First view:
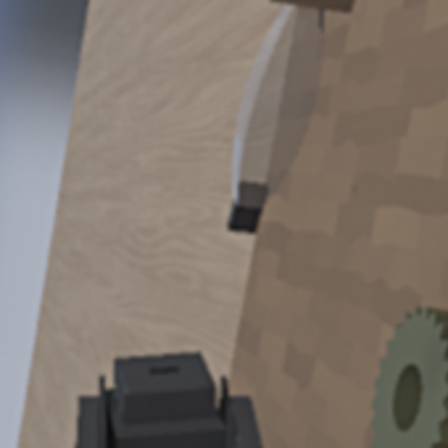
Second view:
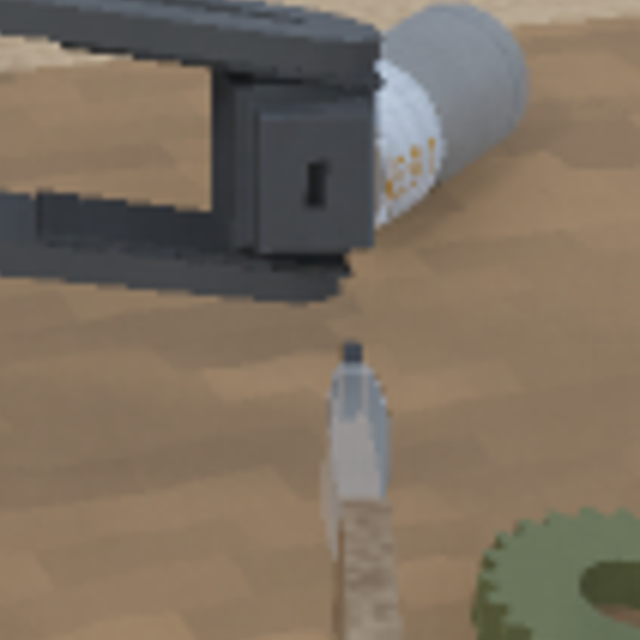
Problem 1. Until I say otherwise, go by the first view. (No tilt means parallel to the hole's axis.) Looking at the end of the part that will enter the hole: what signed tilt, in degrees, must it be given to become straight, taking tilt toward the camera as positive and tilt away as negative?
6°
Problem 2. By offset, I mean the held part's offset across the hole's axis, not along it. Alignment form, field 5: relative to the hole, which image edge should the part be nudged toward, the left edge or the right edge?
Left edge
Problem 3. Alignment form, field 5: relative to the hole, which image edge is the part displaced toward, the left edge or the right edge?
Right edge
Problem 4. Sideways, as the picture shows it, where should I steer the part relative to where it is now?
Further left
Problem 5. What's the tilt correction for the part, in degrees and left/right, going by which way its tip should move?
12° right
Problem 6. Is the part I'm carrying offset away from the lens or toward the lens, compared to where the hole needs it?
It's offset away from the lens.
